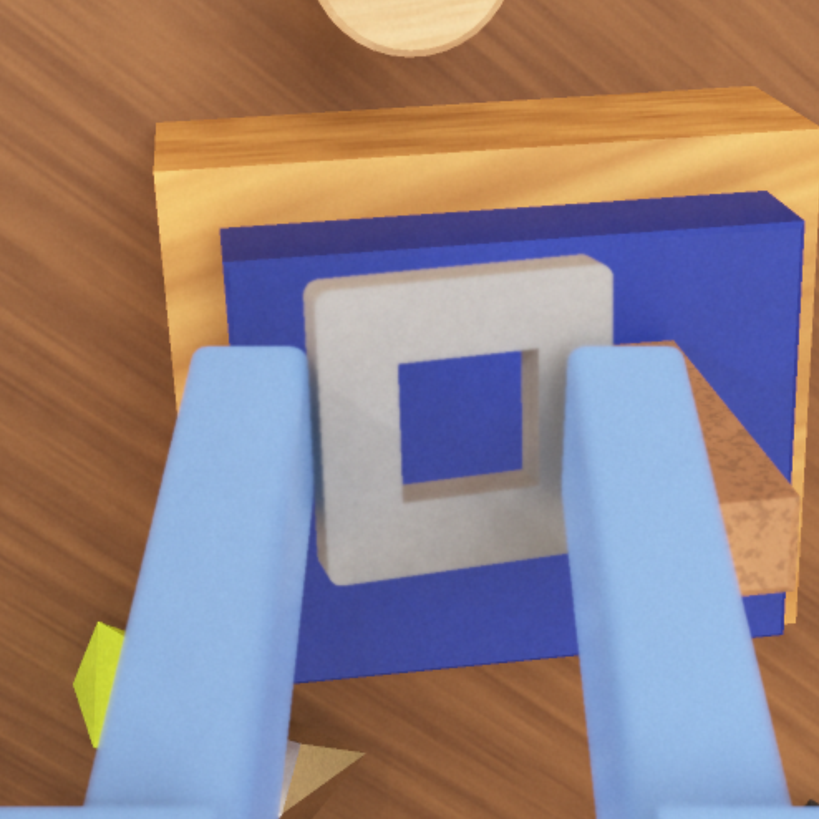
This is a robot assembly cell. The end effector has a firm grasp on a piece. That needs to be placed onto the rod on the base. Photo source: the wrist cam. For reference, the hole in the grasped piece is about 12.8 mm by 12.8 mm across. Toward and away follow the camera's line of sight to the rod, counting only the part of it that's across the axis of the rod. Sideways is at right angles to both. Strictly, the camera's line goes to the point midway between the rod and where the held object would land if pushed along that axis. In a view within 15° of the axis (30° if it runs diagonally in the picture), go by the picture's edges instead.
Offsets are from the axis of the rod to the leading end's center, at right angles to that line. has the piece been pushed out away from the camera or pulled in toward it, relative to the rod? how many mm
pulled in toward the camera, 33.4 mm
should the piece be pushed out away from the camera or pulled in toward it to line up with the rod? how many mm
pushed out away from the camera, 33.4 mm
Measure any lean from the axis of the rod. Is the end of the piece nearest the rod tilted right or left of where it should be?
left
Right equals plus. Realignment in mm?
17.6 mm
